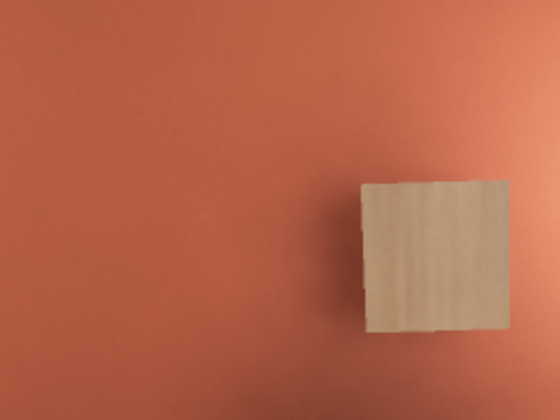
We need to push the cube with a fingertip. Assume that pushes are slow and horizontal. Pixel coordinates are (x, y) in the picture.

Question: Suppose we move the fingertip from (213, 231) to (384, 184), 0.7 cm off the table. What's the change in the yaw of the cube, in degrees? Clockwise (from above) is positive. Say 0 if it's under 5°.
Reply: 46
